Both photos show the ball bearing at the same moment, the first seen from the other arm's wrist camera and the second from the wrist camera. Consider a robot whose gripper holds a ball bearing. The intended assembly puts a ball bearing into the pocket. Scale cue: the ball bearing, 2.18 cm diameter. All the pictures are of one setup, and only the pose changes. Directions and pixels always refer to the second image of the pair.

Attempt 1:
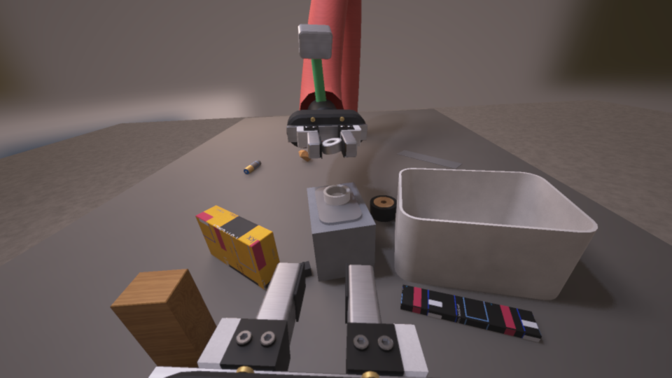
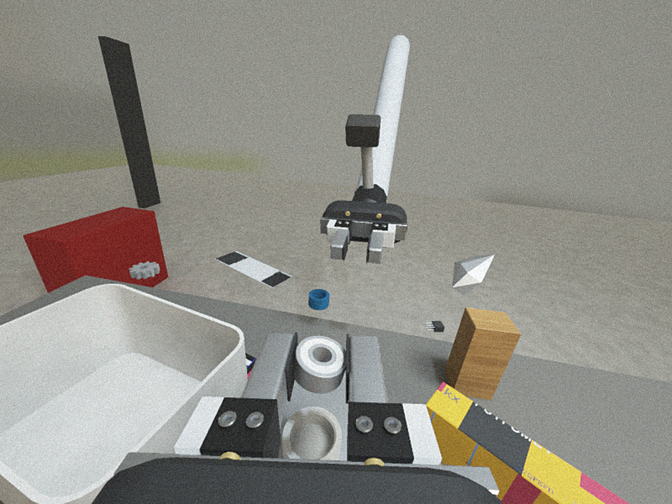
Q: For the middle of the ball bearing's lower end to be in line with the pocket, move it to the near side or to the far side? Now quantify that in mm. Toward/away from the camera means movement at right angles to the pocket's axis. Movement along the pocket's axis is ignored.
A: Far side, 2 mm
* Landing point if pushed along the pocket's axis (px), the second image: (313, 438)
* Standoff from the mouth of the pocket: 47 mm

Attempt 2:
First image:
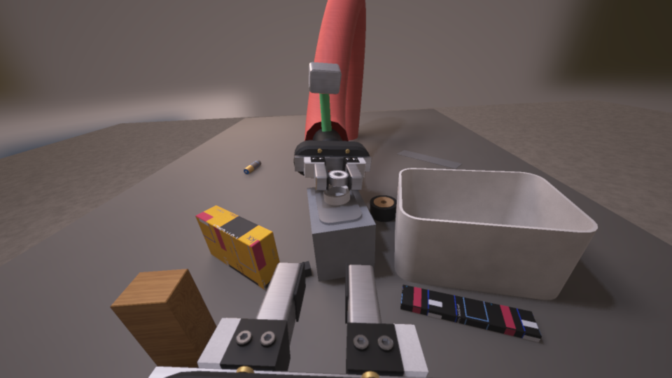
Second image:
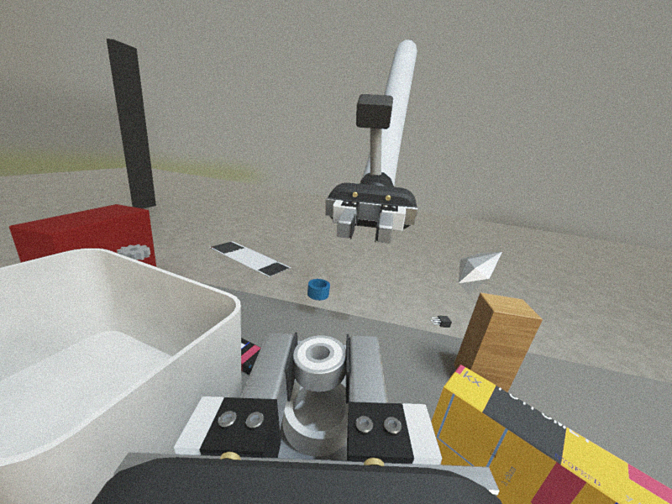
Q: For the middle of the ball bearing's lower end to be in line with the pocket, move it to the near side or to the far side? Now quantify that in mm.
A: Near side, 5 mm
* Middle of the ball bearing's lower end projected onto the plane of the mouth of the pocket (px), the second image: (317, 392)
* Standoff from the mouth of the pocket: 13 mm

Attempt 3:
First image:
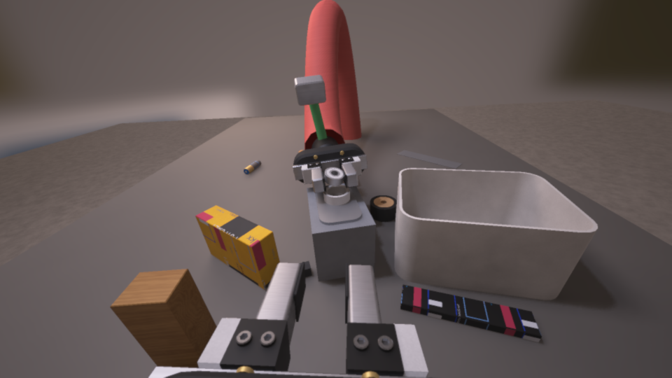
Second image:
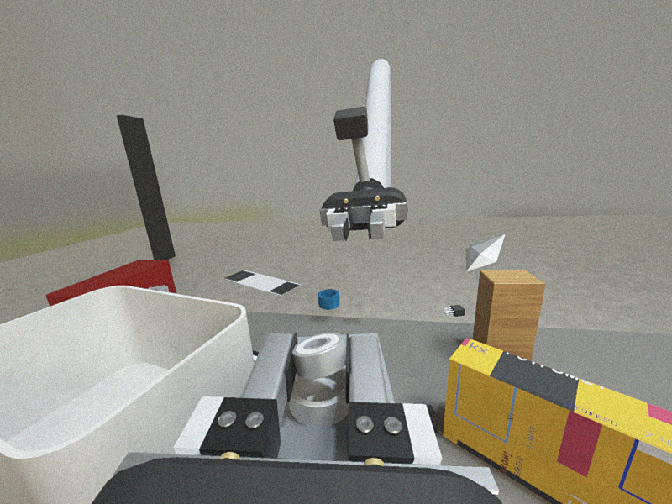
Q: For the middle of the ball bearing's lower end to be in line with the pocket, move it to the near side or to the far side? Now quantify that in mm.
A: Far side, 5 mm
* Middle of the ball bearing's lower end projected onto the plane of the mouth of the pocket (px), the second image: (324, 387)
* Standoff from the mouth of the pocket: 12 mm

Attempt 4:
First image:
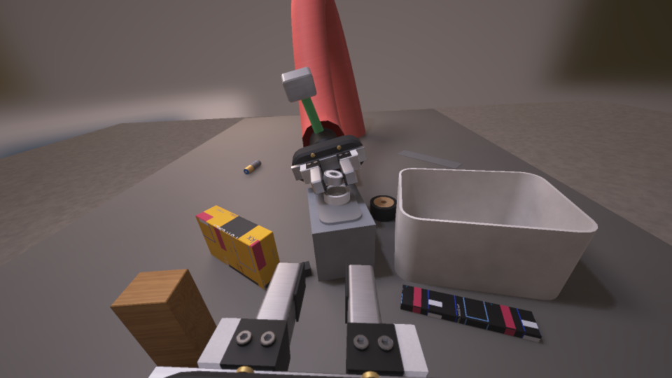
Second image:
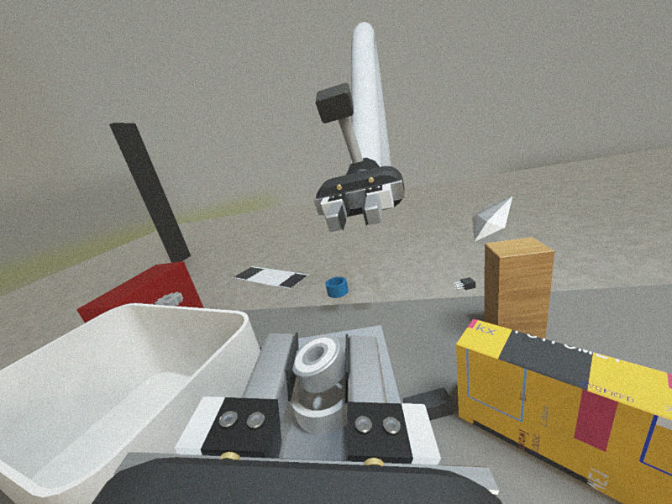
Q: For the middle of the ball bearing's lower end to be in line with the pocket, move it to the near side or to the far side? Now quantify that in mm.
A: Far side, 3 mm
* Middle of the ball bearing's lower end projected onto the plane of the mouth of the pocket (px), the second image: (329, 388)
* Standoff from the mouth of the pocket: 11 mm

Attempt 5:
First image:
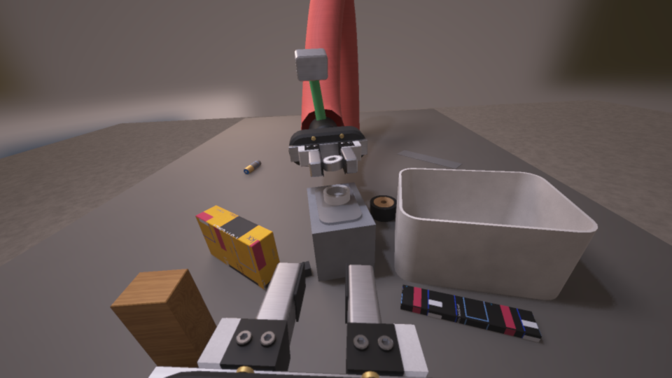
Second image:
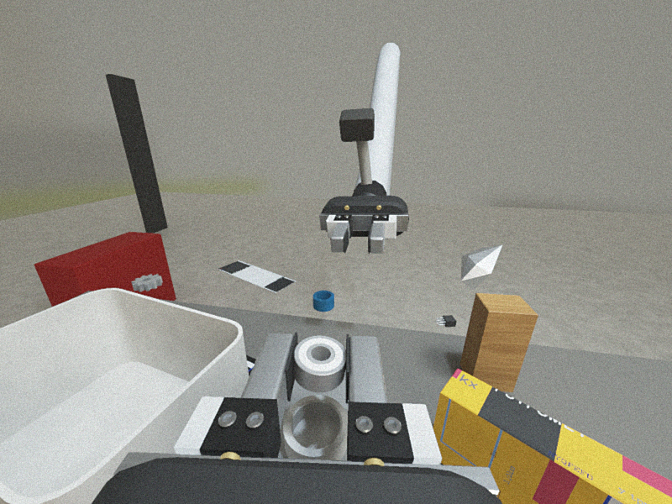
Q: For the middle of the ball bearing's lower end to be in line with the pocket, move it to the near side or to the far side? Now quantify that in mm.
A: Near side, 1 mm
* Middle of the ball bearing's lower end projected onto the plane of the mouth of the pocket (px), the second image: (320, 419)
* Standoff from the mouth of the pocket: 29 mm
